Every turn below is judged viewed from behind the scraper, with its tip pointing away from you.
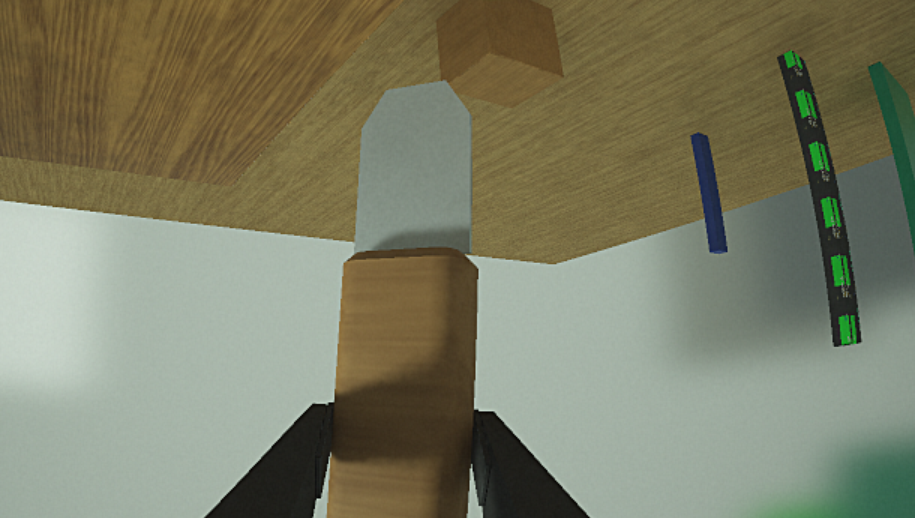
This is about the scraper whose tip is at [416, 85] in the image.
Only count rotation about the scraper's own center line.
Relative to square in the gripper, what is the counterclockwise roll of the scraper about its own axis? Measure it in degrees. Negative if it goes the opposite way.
24

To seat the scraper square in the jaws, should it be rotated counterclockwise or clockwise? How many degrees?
24 degrees clockwise
